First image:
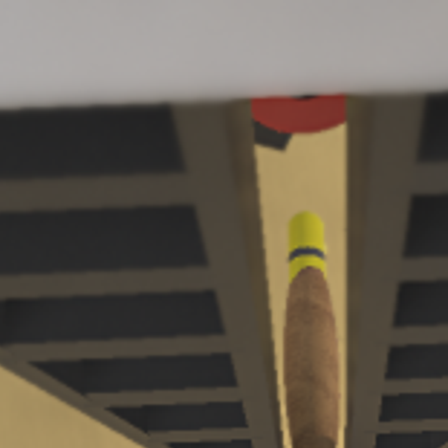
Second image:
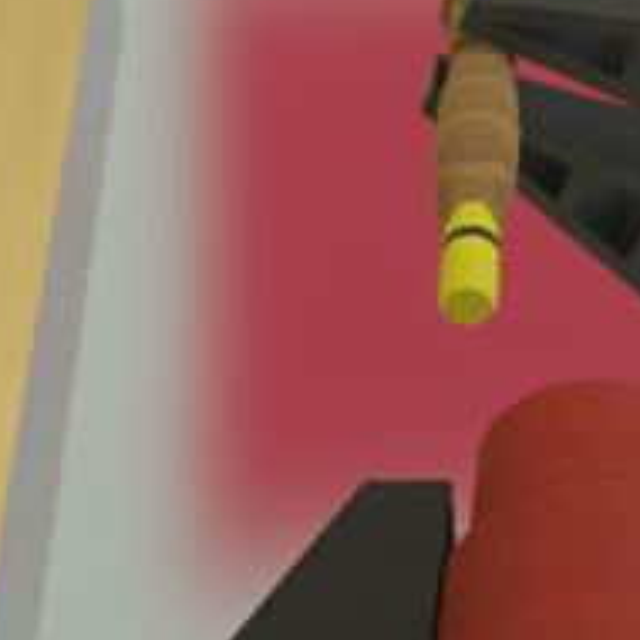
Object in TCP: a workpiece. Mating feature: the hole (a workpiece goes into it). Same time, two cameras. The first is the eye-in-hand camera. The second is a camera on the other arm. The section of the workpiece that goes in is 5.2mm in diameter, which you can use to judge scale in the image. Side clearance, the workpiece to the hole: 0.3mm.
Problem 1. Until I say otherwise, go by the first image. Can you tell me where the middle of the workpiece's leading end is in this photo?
(305, 220)
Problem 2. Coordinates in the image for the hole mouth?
(303, 83)
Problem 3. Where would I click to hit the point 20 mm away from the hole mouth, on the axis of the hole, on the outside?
(309, 199)
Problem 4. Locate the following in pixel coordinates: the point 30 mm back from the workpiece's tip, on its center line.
(313, 408)
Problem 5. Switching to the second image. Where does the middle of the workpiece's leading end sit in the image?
(467, 306)
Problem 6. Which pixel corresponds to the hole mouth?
(596, 464)
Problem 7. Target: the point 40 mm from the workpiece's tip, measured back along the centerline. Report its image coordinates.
(482, 52)
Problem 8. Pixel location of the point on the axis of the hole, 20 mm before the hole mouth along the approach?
(596, 290)
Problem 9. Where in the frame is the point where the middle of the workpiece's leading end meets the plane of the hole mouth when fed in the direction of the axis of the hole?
(453, 427)
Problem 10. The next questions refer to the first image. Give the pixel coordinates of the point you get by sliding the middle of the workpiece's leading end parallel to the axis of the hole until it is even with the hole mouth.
(301, 148)
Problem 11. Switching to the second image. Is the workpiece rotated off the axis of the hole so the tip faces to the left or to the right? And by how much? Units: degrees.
Right, 2.5 deg
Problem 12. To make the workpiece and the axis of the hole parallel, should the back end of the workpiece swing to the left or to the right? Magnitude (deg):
Right, 2.5 deg
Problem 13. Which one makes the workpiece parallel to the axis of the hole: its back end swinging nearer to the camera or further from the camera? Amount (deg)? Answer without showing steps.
Further, 0.6 deg
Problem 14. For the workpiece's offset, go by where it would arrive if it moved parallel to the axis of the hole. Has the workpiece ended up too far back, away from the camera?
No
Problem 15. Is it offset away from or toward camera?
Toward
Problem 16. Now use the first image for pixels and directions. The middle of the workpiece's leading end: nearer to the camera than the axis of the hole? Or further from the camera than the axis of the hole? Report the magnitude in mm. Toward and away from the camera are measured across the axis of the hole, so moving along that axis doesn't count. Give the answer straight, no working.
Further, 12.1 mm
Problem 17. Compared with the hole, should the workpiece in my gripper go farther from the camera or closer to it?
It should go closer to the camera.
